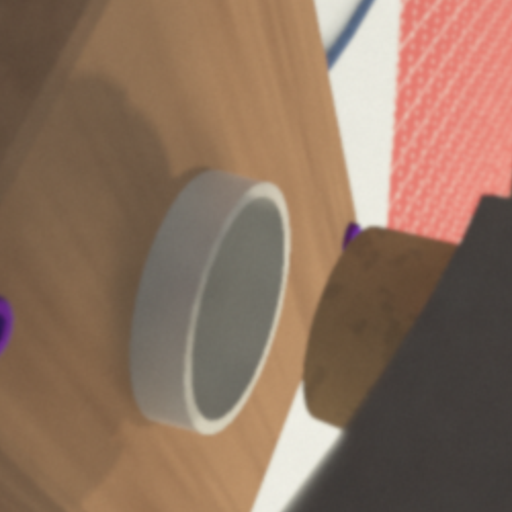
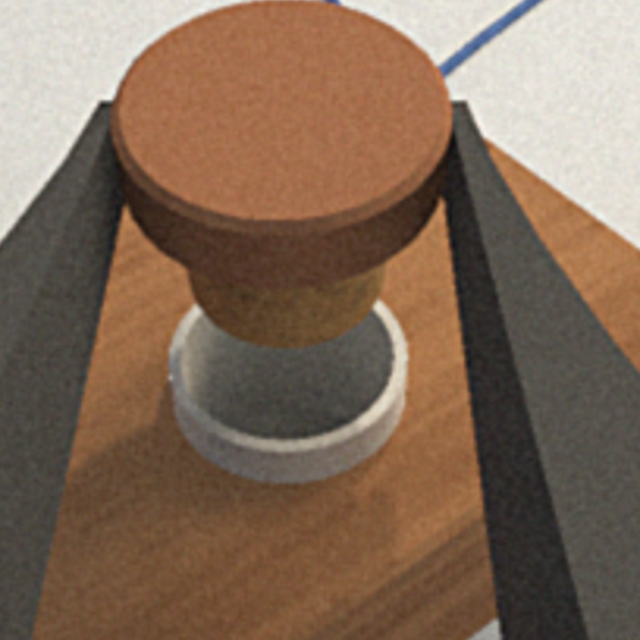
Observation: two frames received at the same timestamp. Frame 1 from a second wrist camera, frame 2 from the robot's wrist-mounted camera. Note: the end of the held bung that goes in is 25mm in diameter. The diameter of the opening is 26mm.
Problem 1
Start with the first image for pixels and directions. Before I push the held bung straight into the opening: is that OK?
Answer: No. Tilt the held bung's rear end 3 deg toward the top of the picture and 5 deg further from the camera, pivoting on its leading end. Shift the held bung 1.5 mm toward the bottom of the picture and 2.8 mm nearer to the camera. Then push it straight in.
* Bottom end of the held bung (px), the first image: (349,323)
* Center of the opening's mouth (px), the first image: (241,309)
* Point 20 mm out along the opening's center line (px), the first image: (412,352)
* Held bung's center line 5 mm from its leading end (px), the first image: (389,336)
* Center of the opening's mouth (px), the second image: (288,353)
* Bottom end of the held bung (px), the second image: (287,267)
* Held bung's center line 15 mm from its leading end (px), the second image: (284,180)
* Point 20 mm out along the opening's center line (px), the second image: (283,233)
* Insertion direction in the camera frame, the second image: [0.01, 0.77, 0.64]
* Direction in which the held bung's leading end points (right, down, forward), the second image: [0.00, 0.70, 0.72]
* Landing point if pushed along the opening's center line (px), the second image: (289,334)
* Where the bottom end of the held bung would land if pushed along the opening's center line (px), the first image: (252,299)
